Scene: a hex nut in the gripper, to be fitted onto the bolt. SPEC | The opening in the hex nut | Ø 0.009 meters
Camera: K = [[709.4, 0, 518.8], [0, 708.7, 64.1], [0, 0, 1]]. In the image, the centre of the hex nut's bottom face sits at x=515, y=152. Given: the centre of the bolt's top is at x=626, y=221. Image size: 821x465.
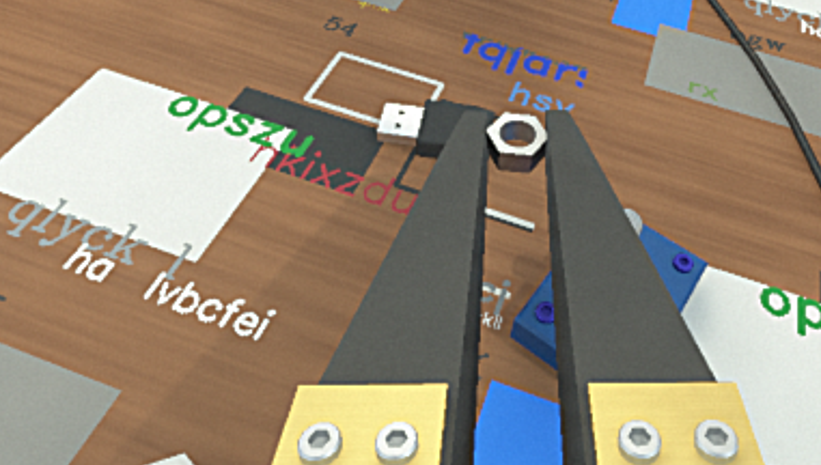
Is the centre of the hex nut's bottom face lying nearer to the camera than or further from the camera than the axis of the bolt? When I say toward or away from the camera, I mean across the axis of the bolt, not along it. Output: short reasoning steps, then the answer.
Leading end at x=515, y=152, bolt at x=626, y=221
Gap along the axis ≈ 0.7 mm
Pushed straight on, it lands at x=515, y=154
Its miss has a component of 32.7 px further from the camera
Scale that way ≈ 3.36 px/mm
Offset = 32.7 / 3.36 = 9.7 mm
=> further

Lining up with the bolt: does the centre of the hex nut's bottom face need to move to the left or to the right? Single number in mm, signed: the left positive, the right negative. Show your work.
Leading end at x=515, y=152, bolt at x=626, y=221
Gap along the axis ≈ 0.7 mm
Pushed straight on, it lands at x=515, y=154
Its miss has a component of 124.9 px to the left
Scale that way ≈ 4.25 px/mm
Offset = 124.9 / 4.25 = 29.4 mm
=> -29.4

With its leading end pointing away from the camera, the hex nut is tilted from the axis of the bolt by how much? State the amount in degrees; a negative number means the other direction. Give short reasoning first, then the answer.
Leading end at x=515, y=152
10 mm back along its center line: x=518, y=124
If it were straight, that would be at x=520, y=125
The difference has a component of 1.2 px further from the camera
At about 3.2 px/mm, that's 1.2 / 3.2 = 0.4 mm
Its top leans asin(0.4 / 10) = 2° that way, so its leading end points nearer to the camera
=> -2

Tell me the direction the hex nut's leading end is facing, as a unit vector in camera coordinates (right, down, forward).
[-0.07, 0.76, 0.65]
